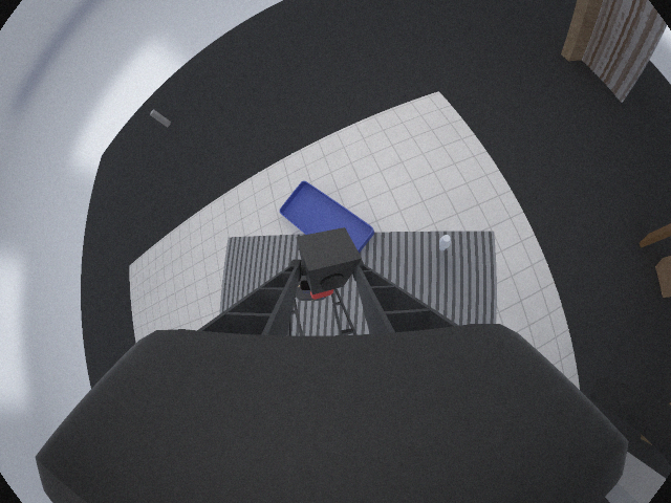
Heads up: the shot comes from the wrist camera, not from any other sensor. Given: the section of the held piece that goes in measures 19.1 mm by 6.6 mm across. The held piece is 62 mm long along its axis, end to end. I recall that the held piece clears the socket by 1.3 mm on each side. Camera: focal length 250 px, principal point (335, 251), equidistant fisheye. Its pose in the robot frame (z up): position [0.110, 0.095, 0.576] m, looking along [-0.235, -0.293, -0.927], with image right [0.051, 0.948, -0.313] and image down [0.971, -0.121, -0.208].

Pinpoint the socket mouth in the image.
(311, 285)

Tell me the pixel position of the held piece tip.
(321, 294)

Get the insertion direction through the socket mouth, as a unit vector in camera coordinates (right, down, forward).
[-0.08, 0.24, 0.97]

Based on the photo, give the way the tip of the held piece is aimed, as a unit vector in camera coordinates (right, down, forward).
[-0.11, 0.64, 0.76]

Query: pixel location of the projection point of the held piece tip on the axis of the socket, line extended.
(311, 282)

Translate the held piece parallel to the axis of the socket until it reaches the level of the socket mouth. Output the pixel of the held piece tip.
(321, 295)

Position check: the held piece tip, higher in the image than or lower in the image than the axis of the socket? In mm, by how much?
10 mm lower

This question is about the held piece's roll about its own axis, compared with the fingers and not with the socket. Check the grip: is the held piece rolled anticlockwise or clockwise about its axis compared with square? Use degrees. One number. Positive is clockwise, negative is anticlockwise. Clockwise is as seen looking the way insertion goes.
-19

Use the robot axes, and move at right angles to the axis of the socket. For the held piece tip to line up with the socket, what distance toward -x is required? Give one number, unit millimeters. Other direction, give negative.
10

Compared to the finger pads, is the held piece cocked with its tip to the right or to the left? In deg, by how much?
6° left

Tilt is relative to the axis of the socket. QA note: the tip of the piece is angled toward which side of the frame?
Left

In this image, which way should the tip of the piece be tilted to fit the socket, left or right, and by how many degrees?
Right, 2 degrees

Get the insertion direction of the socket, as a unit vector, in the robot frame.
[0.00, -0.39, -0.92]

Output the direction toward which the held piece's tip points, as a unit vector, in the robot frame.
[0.44, -0.41, -0.80]

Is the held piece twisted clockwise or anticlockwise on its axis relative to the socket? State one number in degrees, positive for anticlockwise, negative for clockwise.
16

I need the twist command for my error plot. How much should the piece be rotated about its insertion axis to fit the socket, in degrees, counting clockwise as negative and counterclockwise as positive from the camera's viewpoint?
-16°

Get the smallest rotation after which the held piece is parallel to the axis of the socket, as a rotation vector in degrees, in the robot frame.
[4, 24, -10]

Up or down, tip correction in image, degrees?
Up 26°

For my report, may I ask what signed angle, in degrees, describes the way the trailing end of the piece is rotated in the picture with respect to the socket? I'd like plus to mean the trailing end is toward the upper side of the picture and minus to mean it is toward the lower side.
+26°

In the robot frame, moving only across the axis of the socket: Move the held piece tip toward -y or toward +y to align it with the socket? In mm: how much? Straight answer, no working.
8 mm -y

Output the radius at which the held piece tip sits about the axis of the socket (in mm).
13
